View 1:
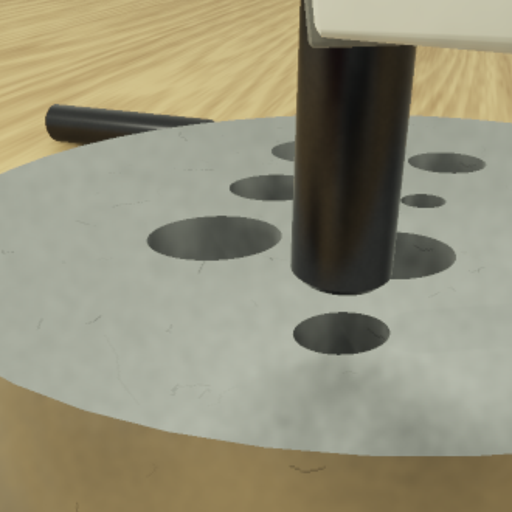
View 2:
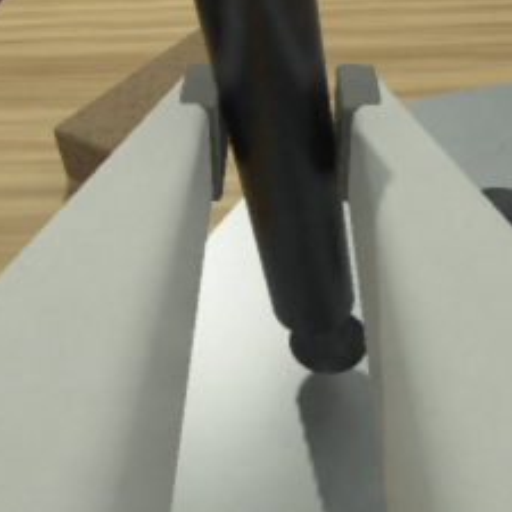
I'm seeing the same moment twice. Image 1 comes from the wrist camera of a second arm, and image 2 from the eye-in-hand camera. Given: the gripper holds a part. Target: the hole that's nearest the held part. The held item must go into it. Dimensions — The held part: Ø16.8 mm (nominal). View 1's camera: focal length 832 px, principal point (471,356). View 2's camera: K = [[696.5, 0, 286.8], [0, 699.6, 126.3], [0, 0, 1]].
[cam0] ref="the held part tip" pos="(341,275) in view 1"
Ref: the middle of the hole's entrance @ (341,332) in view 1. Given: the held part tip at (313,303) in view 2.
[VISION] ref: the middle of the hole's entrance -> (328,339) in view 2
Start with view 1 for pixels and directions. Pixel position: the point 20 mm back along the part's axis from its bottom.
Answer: (349,160)
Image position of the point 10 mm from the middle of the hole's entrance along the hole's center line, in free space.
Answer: (340,280)
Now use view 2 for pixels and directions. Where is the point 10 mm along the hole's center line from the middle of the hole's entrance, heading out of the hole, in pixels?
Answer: (327,307)
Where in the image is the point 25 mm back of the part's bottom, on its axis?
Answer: (297,219)
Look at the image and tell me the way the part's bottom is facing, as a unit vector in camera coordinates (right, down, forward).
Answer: [0.14, 0.76, 0.64]
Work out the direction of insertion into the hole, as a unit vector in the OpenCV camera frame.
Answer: [0.06, 0.82, 0.57]
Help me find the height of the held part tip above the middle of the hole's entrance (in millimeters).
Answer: 12.1
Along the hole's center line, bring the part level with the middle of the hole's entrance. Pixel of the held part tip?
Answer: (316,341)
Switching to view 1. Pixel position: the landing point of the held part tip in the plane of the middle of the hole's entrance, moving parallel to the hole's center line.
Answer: (342,339)
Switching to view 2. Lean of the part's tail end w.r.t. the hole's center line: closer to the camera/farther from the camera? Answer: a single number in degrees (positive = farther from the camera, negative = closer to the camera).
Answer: -5.2
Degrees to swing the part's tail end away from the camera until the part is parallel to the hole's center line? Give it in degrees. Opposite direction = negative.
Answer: 5.2
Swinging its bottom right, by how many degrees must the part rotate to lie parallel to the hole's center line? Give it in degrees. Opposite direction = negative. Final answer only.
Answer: -4.5
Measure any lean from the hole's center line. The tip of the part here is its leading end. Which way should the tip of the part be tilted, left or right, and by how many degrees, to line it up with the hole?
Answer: Left, 4.5 degrees
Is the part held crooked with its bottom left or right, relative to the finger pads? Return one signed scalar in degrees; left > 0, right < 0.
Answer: -8.5
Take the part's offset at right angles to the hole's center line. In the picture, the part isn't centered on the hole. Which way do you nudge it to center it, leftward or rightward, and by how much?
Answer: Rightward, 2.7 mm
